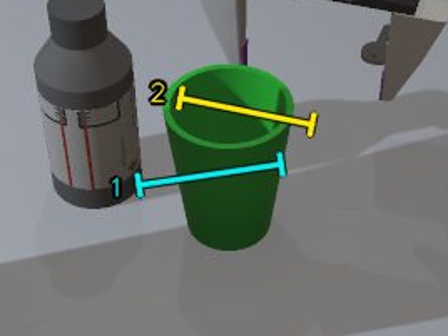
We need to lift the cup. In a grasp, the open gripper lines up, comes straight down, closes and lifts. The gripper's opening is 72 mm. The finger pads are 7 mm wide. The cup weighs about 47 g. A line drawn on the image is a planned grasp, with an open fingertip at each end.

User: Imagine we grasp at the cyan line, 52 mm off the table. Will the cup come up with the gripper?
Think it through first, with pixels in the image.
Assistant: Open fingertips: (138, 185) and (281, 164)
Way in: a finger hits the cup at (283, 119).
Answer: No
